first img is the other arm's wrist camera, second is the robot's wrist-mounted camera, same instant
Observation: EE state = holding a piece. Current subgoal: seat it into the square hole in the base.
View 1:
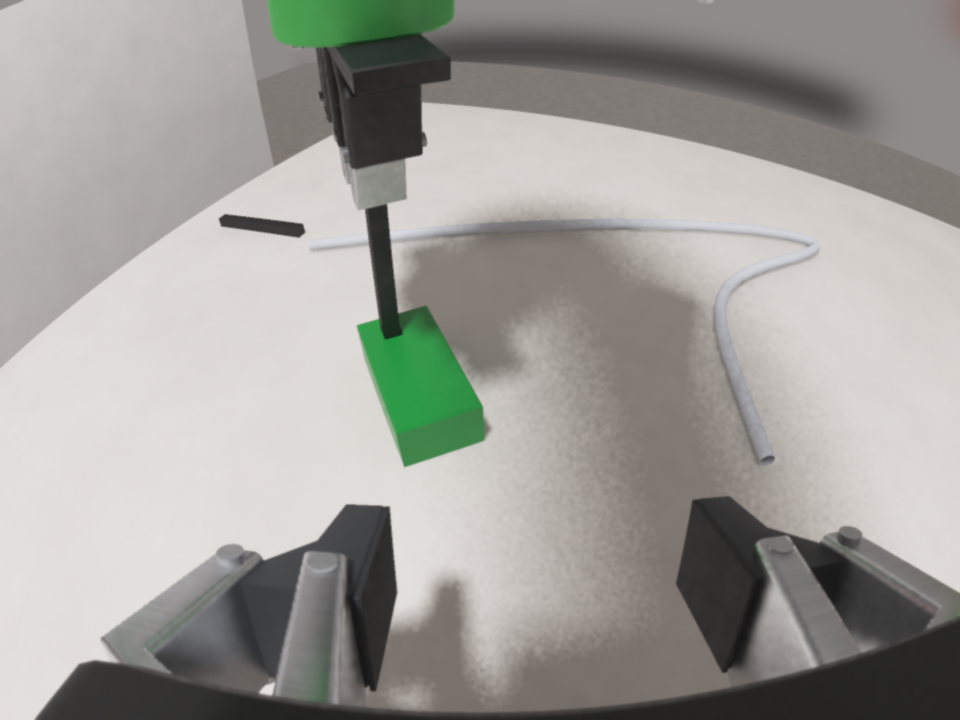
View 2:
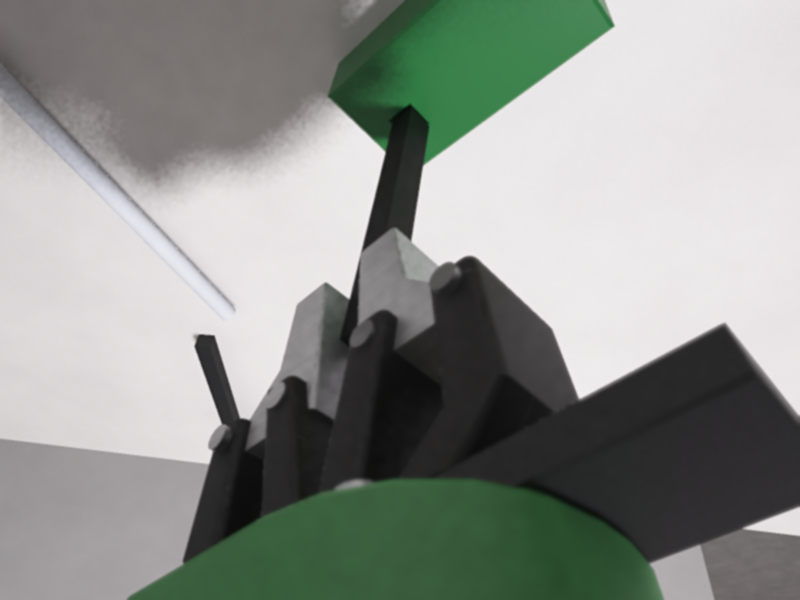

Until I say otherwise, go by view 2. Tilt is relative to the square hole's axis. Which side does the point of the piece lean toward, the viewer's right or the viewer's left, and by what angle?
The viewer's right, 1.9°
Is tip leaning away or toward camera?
away
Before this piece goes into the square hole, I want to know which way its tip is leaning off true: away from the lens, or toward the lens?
Away from the lens
